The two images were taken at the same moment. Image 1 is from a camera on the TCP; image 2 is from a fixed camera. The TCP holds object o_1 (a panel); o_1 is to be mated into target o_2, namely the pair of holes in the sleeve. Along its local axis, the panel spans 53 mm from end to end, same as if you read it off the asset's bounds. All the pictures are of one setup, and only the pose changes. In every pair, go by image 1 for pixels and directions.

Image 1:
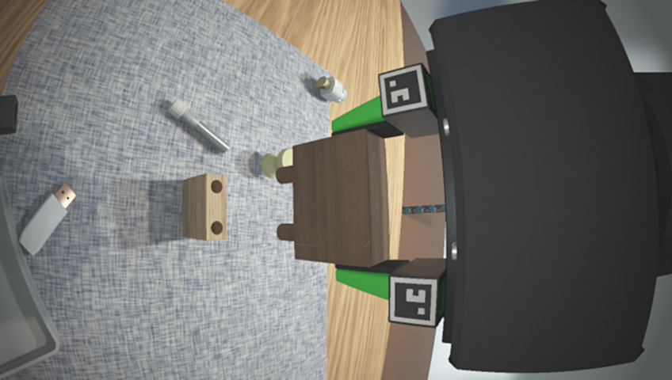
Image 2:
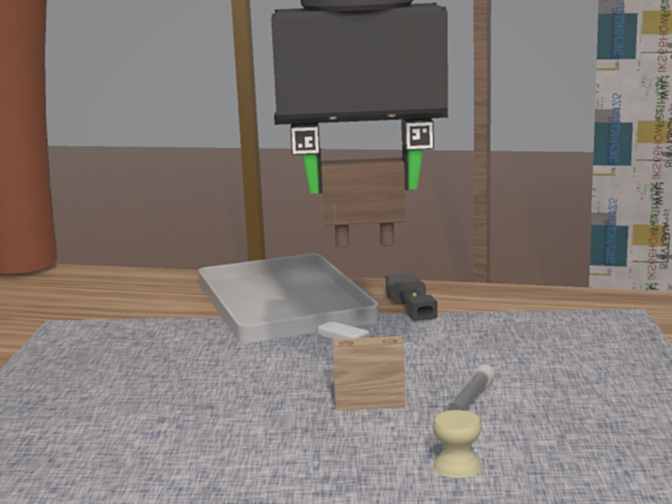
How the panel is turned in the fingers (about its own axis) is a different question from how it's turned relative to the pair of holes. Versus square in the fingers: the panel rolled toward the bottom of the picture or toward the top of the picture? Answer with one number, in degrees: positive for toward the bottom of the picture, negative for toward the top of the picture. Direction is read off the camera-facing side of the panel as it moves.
0

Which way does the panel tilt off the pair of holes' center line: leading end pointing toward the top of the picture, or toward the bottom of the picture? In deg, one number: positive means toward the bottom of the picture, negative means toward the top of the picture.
0
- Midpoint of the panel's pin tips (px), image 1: x=281, y=203

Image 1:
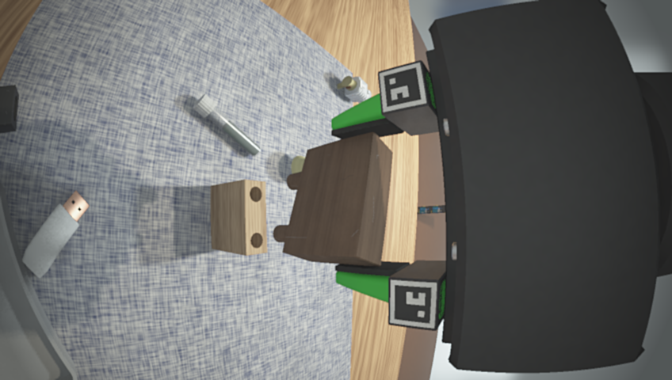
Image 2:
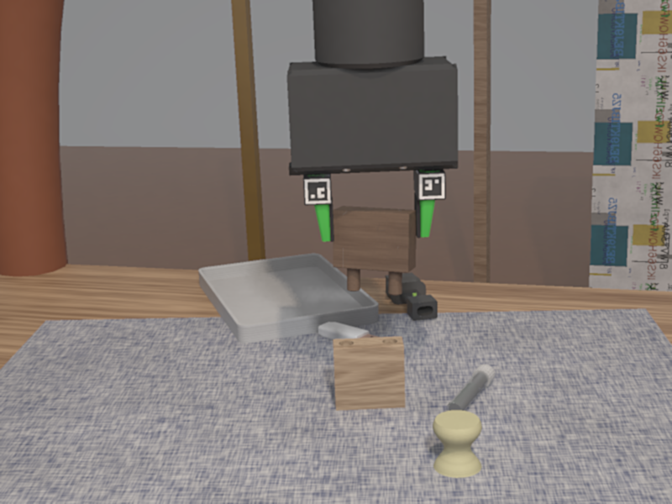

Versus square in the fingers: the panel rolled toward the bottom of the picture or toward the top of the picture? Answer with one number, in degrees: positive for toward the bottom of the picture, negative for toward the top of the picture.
-21

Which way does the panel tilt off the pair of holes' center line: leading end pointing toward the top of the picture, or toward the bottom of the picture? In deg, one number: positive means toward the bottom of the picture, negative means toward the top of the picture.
2
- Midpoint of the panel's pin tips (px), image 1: x=285, y=207

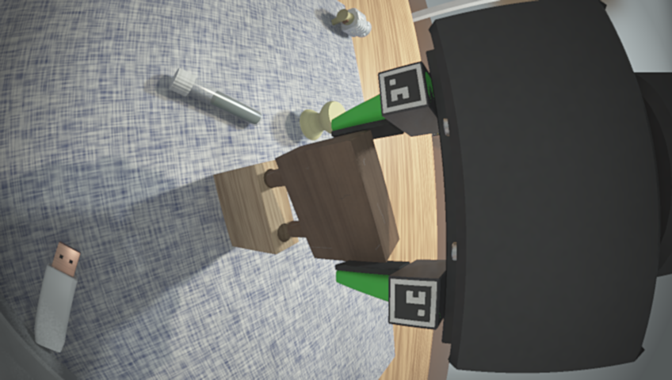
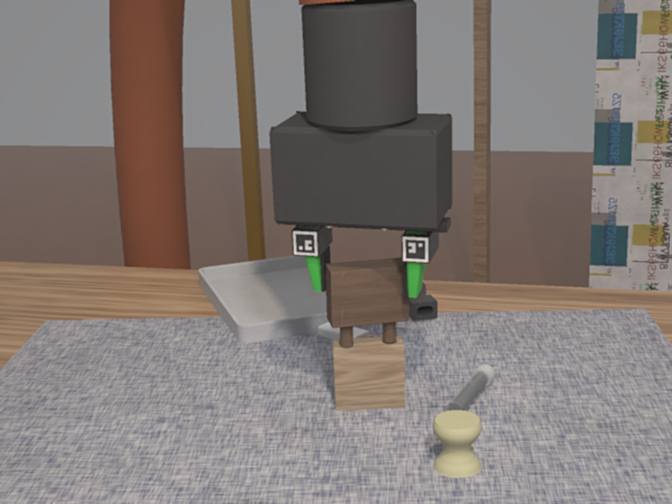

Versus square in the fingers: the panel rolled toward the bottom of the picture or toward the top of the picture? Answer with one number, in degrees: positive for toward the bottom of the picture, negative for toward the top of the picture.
28

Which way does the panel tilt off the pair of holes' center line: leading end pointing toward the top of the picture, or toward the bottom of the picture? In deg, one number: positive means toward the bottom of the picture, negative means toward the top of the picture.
1
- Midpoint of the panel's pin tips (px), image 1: x=282, y=204

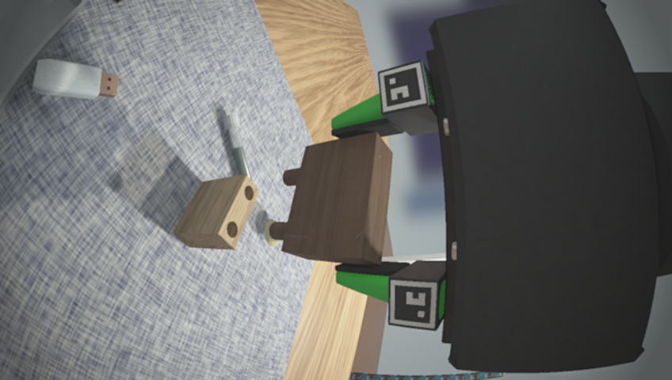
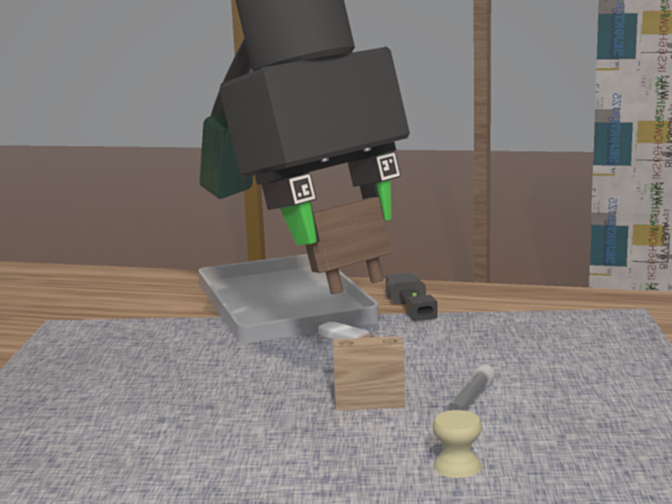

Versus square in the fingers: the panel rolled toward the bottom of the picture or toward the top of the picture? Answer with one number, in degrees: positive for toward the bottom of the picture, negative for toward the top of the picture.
-20

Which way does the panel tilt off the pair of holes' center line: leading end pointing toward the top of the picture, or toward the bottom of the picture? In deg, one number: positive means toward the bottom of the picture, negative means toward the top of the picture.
-1
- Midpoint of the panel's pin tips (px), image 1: x=281, y=203
